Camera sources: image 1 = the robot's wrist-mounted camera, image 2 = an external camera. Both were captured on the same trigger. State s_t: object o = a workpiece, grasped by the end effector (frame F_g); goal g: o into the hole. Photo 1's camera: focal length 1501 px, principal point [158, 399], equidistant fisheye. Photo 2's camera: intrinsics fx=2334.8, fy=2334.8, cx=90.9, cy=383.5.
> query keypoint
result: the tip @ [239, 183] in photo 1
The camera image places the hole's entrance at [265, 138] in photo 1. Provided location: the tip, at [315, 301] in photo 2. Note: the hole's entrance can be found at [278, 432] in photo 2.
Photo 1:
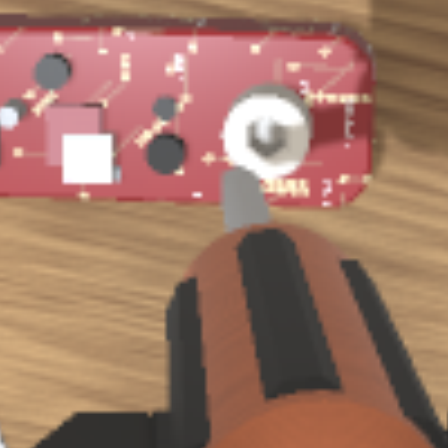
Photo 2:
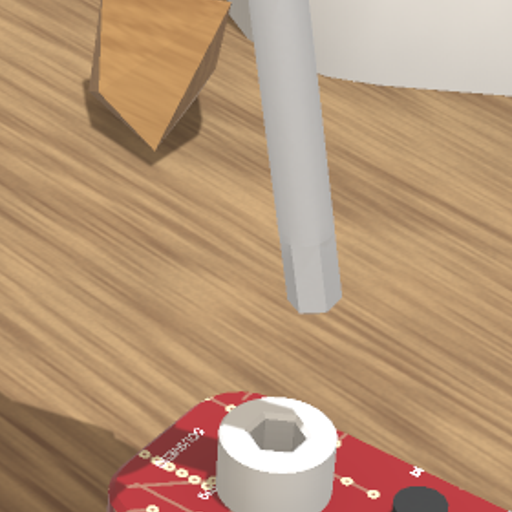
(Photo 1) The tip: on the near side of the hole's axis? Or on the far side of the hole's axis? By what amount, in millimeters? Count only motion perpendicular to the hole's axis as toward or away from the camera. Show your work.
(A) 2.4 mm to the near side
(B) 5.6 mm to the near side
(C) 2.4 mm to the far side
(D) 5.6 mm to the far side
Photo 1: tip at [239, 183], hole at [265, 138]
Photo 2: tip at [315, 301], hole at [278, 432]
Let g be the gap along the axis, d the offset away from photo 1's camera, and s the offset to the right in photo 1
s ≈ -2.0 mm
In photo 1 it looks 7.9 mm out along the axis: 0.28 g + 0.96 d + 0.01 s = 7.9
In photo 2 it looks 15.6 mm out along the axis: 0.77 g + 0.44 d + 0.46 s = 15.6
Solving: g = 20.1 mm, d = 2.4 mm
Answer: C

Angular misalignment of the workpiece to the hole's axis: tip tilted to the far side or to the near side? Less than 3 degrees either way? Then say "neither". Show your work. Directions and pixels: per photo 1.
Tip at [239, 183]
50 mm back along its center line: [260, 273]
If it were straight, that would be at [201, 305]
The difference has a component of 45.6 px to the near side
At about 7.54 px/mm, that's 45.6 / 7.54 = 6.0 mm
Its back end leans asin(6.0 / 50) = 7° that way, so its tip points to the far side
Answer: Far side

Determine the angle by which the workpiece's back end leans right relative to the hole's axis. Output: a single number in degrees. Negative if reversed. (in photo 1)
7

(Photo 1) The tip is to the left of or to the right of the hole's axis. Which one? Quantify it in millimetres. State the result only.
2.0 mm left

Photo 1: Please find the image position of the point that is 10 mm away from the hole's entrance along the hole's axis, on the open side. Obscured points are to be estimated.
[261, 155]

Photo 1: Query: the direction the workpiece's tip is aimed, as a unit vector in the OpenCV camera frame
[0.00, -0.36, 0.93]

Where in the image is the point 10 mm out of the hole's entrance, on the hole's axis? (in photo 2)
[283, 367]

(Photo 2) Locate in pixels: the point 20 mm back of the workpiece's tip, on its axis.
[297, 157]

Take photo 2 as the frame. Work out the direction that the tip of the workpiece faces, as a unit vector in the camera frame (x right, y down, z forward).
[0.16, 0.79, 0.60]

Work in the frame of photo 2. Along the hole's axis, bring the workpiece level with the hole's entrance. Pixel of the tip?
[303, 433]

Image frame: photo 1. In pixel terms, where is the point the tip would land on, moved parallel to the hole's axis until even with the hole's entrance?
[250, 147]

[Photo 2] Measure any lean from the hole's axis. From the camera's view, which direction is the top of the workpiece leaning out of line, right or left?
Left

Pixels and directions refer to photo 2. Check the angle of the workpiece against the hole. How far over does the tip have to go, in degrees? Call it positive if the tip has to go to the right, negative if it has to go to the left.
-10°
